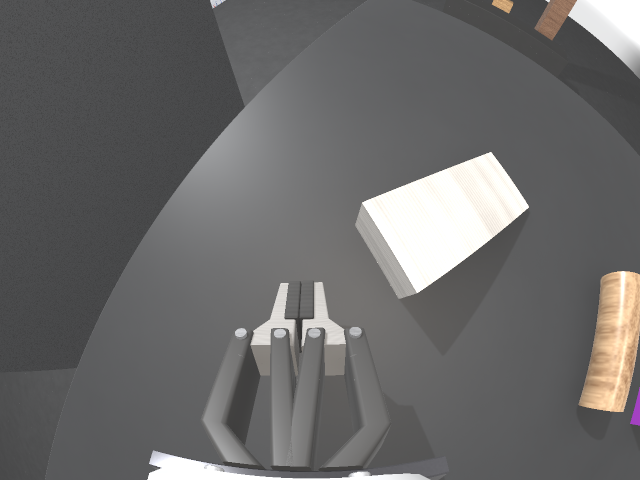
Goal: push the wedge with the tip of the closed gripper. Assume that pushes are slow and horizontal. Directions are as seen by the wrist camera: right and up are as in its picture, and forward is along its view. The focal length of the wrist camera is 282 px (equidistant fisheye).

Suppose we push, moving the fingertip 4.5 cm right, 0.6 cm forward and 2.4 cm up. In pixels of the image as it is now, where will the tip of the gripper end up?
(391, 249)

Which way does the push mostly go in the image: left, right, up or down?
right

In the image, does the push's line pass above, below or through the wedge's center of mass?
Through it

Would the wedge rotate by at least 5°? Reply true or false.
false
